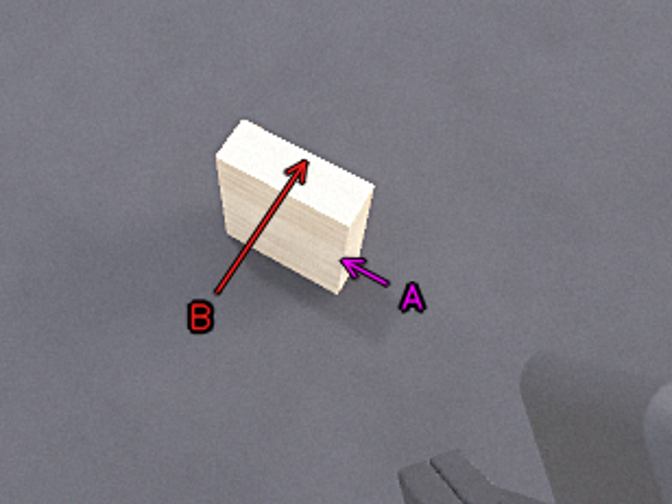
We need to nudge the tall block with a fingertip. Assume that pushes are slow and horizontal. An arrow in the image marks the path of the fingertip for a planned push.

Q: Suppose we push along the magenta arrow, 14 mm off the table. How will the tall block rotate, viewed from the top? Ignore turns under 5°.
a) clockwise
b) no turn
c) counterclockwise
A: b
